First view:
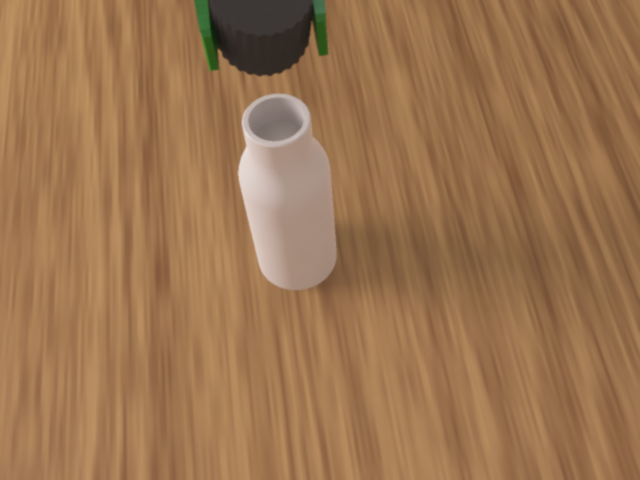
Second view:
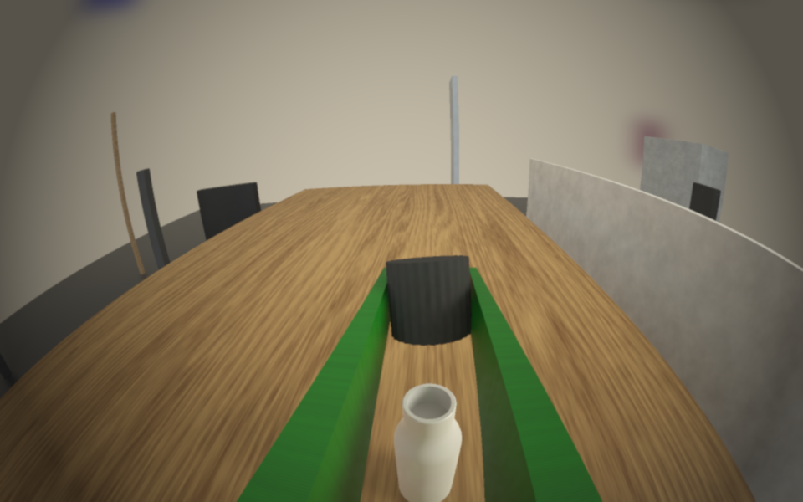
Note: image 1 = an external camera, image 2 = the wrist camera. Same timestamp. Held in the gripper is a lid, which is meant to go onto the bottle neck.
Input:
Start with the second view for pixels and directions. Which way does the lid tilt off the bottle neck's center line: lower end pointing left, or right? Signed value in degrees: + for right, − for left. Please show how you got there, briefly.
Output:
Lower end at [431, 331]
20 mm back along its center line: [428, 282]
If it were straight, that would be at [432, 288]
The difference has a component of 3.8 px left
At about 2.64 px/mm, that's 3.8 / 2.64 = 1.4 mm
Its tail end leans asin(1.4 / 20) = 4° that way, so its lower end points right
Final answer: +4
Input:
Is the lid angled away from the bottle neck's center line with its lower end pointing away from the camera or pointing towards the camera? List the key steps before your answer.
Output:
If it were straight, the lid would be seen about 53° from end-on
It's seen about 72° from end-on
Its tail end leans 72 - 53 = 19° away from the camera, so its lower end points towards the camera
Final answer: towards
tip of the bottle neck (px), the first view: [276, 119]
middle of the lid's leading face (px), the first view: [262, 32]
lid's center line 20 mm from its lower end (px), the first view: [261, 2]
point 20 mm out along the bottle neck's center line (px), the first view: [270, 83]
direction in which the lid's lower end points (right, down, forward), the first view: [-0.06, 0.22, 0.97]
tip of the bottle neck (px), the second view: [429, 402]
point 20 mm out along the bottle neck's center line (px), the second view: [430, 374]
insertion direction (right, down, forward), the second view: [0.04, 0.93, 0.37]
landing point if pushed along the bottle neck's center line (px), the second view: [429, 402]
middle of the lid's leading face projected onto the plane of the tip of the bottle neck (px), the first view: [276, 118]
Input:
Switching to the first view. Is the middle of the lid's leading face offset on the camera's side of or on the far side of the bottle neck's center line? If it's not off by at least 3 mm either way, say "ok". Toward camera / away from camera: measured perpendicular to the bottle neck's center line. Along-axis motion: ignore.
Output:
ok
